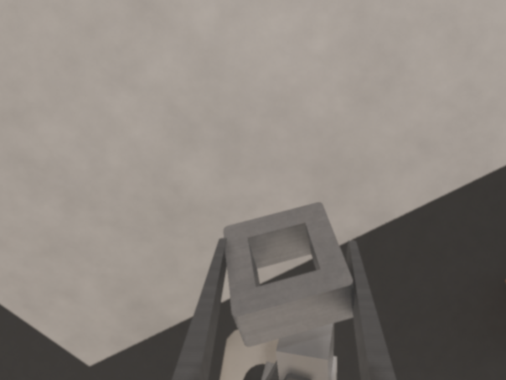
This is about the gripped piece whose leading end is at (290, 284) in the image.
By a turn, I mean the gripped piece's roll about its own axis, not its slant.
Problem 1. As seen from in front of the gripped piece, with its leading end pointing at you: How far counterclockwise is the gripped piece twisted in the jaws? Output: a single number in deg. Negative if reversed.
-12

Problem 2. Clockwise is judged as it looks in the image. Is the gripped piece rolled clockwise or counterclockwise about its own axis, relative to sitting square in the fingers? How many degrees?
12° counterclockwise

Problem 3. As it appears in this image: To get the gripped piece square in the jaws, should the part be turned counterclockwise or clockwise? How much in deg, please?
12° clockwise

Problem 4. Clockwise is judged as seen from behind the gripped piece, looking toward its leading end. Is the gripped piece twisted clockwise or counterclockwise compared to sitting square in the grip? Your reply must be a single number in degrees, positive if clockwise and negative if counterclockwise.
-12

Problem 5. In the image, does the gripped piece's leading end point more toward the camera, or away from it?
away
